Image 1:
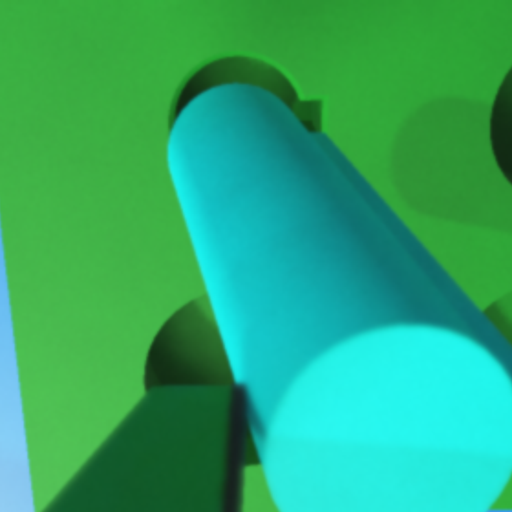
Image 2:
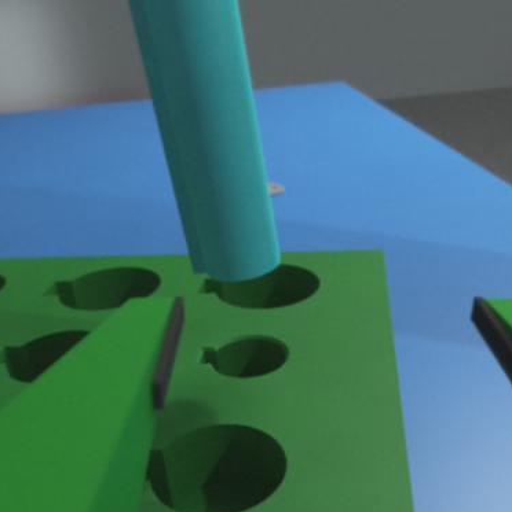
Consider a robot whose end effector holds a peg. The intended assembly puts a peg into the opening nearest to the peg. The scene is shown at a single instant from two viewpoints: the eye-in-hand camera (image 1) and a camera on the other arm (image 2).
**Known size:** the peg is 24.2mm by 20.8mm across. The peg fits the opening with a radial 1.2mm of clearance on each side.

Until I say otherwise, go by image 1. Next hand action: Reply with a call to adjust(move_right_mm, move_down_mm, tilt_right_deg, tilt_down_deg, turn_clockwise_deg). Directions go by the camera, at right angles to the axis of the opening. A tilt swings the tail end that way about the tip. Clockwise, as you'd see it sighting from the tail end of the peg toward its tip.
adjust(1.6, 2.5, -5, 0, 0)
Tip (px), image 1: (236, 153)
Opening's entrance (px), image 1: (239, 124)
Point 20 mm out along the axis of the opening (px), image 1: (243, 152)
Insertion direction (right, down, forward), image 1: [-0.07, -0.47, 0.88]
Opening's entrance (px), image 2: (248, 355)
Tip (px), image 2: (243, 265)
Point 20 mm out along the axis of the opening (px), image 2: (242, 296)
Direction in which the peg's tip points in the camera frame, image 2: [0.17, 0.87, 0.47]
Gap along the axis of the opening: 30.9 mm
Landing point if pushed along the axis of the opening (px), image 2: (252, 359)
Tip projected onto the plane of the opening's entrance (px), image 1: (230, 110)

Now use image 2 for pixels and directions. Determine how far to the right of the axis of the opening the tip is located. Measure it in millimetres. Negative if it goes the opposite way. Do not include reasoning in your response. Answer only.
1.1

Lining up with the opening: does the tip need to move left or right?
Left
